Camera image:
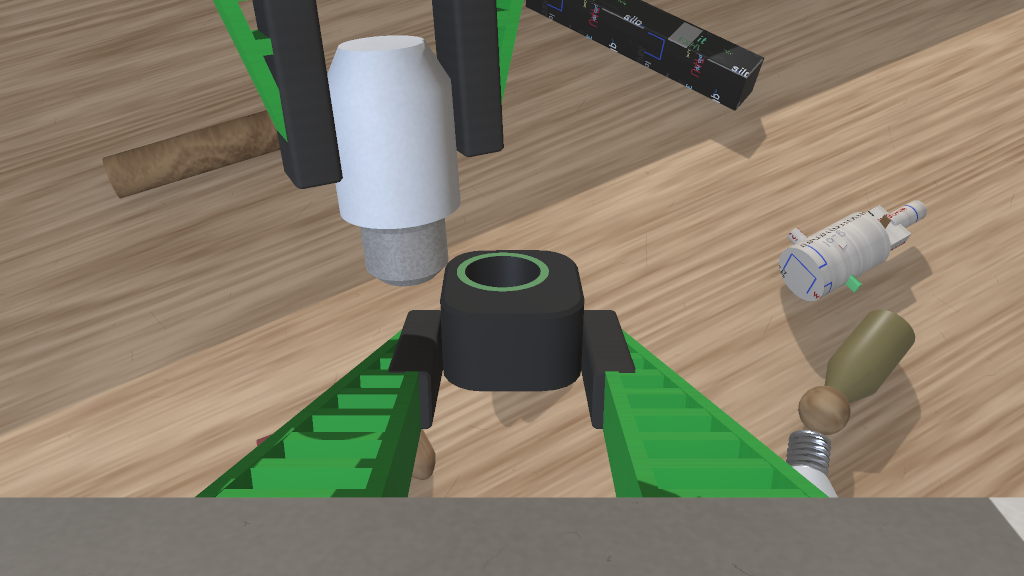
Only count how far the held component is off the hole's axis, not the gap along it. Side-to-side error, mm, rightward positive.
-19 mm

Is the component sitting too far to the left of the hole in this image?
Yes

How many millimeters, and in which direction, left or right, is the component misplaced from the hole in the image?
19 mm, left

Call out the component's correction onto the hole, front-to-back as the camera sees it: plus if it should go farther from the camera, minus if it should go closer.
+12 mm

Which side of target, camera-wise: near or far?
Near.

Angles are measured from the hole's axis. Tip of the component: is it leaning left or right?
Right.

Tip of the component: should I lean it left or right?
Left.
